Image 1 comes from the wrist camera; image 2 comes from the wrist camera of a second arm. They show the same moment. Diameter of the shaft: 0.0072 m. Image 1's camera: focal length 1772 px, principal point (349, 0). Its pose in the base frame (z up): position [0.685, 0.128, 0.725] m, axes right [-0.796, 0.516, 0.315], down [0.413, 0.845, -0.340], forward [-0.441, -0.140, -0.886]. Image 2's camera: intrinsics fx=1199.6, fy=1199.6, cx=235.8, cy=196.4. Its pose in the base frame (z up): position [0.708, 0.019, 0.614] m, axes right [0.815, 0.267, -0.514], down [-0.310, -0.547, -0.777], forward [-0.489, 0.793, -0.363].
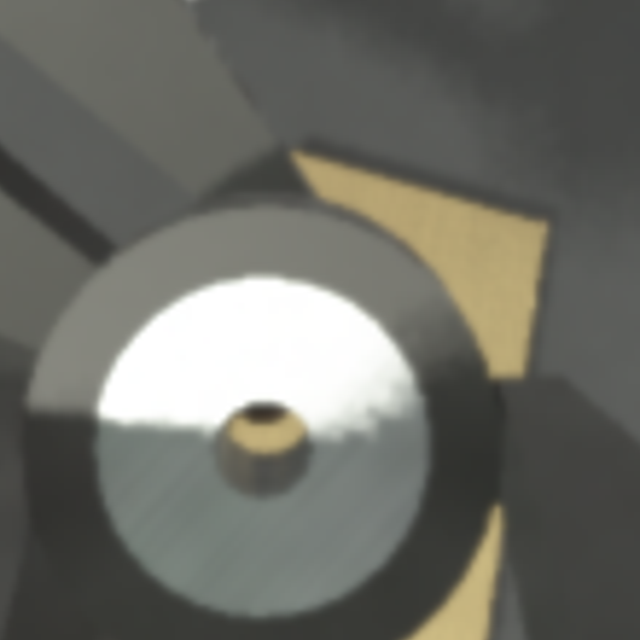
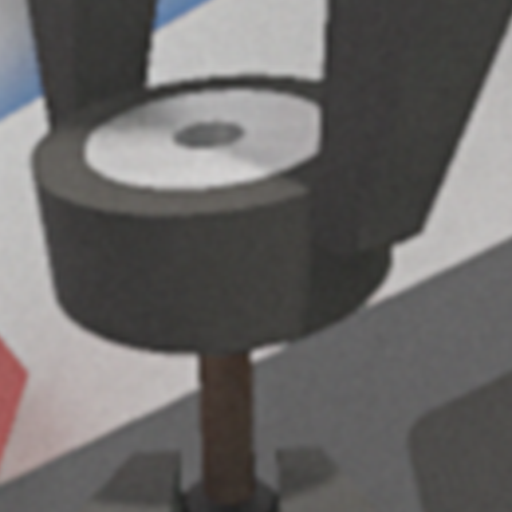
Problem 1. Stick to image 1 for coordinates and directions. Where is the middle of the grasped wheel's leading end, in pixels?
(266, 407)
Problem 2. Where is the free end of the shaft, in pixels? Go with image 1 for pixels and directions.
(262, 395)
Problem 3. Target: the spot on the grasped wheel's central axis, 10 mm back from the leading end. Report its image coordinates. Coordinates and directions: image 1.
(264, 429)
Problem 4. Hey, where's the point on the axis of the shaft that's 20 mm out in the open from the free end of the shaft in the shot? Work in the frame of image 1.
(256, 460)
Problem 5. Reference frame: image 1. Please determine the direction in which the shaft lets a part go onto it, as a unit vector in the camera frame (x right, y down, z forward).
[-0.02, -0.07, 1.00]
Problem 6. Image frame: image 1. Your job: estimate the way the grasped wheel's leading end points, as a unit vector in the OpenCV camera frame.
[-0.03, 0.02, 1.00]
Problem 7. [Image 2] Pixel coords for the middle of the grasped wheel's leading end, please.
(223, 266)
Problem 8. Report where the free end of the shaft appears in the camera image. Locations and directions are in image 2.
(222, 283)
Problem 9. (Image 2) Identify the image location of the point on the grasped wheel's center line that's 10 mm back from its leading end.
(215, 195)
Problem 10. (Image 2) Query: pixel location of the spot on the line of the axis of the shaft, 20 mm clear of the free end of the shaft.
(217, 132)
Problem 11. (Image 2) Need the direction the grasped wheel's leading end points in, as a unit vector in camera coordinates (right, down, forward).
[0.10, 0.90, 0.42]
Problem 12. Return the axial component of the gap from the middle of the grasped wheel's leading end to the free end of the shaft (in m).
0.0020 m
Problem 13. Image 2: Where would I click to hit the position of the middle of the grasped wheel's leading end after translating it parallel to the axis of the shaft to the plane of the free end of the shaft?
(223, 280)
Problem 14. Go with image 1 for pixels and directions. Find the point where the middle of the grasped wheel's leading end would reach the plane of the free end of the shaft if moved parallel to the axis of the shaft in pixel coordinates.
(267, 401)
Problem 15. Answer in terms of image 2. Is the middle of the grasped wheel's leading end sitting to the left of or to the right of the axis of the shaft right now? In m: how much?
right, 0.0002 m
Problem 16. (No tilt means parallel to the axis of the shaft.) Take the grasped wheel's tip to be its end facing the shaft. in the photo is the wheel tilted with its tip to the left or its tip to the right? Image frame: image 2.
right
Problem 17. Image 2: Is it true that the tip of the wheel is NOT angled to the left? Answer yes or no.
yes
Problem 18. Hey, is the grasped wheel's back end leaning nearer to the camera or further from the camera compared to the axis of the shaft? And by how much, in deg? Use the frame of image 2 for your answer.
nearer, 3°
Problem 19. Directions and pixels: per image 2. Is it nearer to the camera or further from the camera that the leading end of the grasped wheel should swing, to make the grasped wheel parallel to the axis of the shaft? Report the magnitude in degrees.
nearer, 3°
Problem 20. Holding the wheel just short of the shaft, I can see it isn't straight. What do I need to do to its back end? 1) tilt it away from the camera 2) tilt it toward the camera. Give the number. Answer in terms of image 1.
1
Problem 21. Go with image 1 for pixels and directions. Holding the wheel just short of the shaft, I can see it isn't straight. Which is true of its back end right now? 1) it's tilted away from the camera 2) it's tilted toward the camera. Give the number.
2
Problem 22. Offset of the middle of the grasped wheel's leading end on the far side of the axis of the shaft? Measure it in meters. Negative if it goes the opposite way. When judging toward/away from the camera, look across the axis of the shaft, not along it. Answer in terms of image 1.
0.0006
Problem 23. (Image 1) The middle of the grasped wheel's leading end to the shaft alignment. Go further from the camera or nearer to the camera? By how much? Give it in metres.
nearer, 0.0006 m
